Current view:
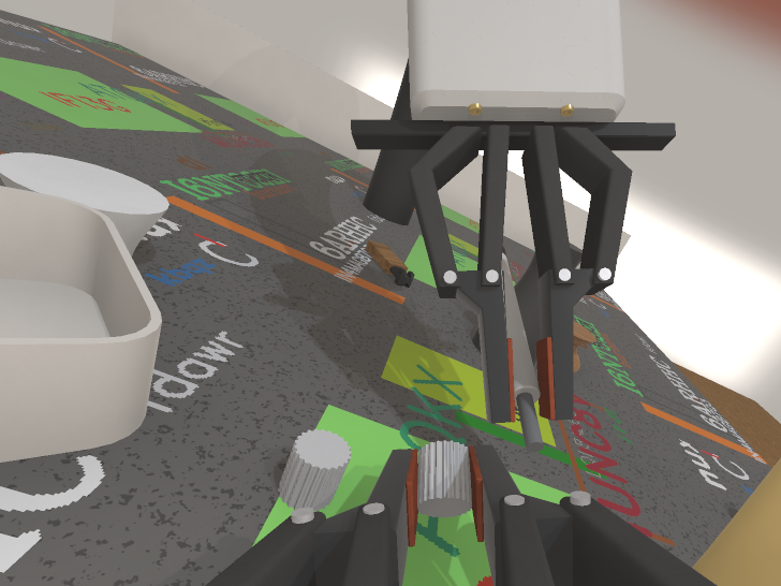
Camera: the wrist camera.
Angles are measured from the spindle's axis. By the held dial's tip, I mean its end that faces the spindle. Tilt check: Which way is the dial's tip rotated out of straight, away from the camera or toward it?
The tip is rotated 5° toward the camera.
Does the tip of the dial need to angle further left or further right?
Further left
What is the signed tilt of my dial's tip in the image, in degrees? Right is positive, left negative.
2°
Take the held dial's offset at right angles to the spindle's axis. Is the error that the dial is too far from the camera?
No
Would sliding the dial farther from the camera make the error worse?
No
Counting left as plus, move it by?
-31.8 mm
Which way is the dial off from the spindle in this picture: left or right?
left
